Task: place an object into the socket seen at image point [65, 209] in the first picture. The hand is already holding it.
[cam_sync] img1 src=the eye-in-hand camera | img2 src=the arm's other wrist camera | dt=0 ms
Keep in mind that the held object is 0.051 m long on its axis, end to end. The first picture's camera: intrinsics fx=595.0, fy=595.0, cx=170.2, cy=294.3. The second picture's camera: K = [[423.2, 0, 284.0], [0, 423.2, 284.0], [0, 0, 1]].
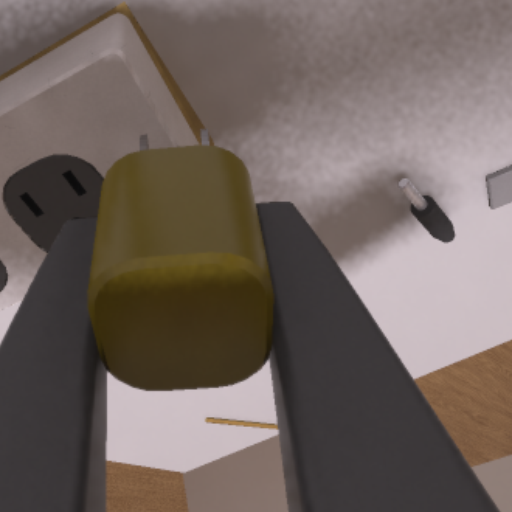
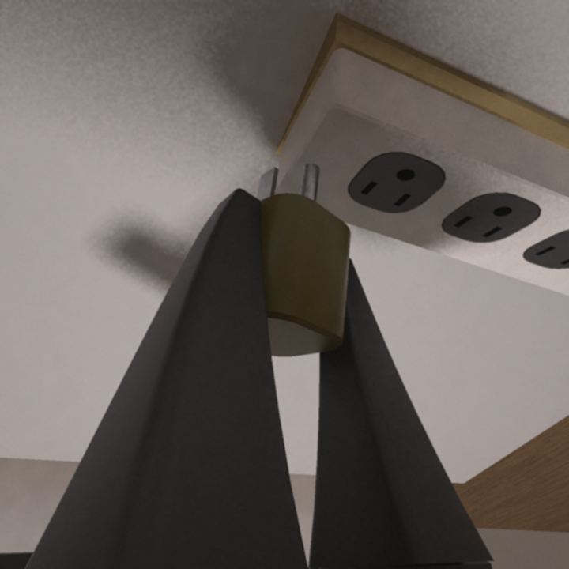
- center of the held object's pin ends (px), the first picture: (177, 165)
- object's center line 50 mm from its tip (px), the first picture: (183, 331)
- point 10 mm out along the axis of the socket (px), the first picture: (60, 234)
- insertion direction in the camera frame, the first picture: [-0.01, -0.68, 0.73]
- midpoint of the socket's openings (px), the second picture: (394, 185)
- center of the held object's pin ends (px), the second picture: (297, 175)
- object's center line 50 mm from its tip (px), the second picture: (273, 337)
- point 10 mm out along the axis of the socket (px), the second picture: (394, 211)
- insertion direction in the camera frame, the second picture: [0.13, -0.90, 0.41]
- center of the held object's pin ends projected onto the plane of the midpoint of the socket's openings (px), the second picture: (300, 155)
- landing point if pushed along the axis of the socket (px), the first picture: (176, 148)
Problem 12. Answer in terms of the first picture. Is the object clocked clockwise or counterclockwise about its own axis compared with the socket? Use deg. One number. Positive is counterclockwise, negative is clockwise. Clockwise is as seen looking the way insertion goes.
-23
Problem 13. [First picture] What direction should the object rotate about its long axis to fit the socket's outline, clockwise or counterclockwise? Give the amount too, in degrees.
counterclockwise, 23°
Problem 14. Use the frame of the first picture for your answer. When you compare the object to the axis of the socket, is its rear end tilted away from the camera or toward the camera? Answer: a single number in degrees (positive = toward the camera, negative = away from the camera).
0
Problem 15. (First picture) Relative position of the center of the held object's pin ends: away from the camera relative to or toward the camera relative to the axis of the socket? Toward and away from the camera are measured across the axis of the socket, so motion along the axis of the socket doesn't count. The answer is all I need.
toward
